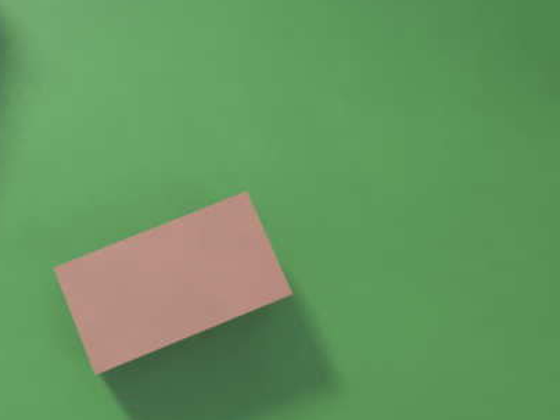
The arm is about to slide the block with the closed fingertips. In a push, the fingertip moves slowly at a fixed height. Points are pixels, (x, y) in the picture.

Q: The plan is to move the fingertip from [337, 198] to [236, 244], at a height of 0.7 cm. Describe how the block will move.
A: It slides along with almost no turn.
